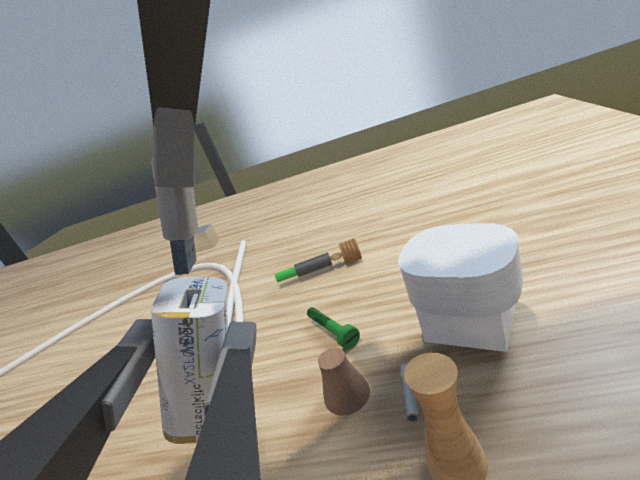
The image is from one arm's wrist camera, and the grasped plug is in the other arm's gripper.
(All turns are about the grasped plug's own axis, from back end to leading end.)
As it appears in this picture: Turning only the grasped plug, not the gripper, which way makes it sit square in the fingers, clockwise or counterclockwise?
counterclockwise

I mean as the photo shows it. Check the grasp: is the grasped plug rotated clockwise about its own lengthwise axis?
yes

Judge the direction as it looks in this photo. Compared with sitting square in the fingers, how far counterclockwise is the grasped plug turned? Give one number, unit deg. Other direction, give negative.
-17

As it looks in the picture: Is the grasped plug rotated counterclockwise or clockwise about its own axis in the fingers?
clockwise
